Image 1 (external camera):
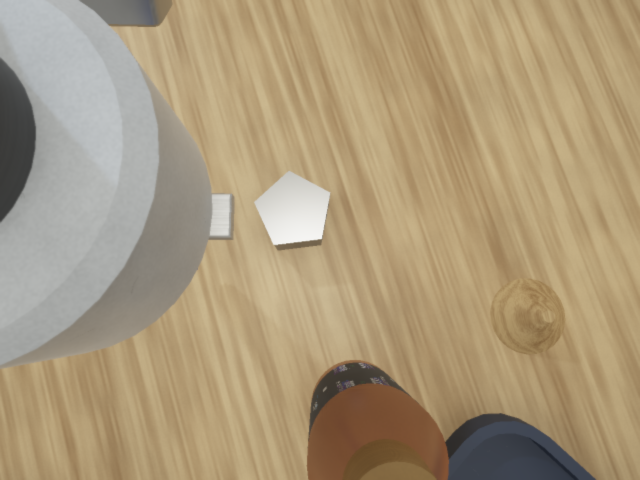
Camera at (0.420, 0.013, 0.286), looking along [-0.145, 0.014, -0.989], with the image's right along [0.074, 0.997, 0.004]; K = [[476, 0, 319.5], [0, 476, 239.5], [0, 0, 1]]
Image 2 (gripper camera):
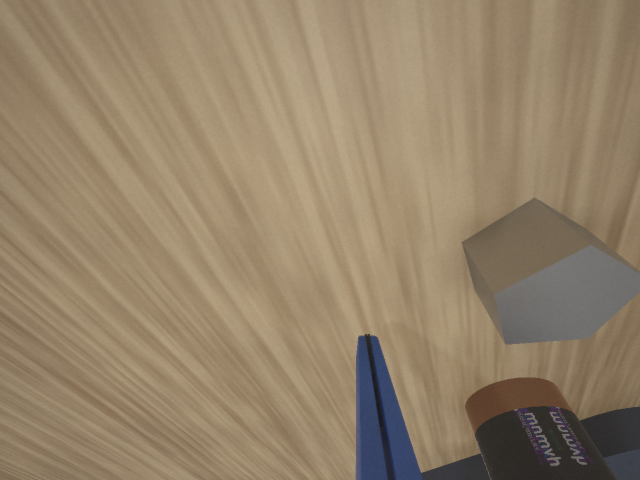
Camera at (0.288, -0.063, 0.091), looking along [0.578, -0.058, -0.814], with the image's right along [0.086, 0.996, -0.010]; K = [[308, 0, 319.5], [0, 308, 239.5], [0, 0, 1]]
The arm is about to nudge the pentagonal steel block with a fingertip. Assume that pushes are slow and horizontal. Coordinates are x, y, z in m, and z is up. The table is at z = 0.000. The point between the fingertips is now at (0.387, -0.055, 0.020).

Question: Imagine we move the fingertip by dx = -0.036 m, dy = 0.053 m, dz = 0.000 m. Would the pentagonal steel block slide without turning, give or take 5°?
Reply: No.

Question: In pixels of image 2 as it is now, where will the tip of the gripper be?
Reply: (547, 259)

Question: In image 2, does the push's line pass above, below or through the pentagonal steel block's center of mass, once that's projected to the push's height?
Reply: Above it

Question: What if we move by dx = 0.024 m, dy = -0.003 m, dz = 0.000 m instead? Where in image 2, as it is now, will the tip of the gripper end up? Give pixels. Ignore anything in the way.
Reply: (359, 378)

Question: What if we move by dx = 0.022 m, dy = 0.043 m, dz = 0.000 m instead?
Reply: (472, 371)
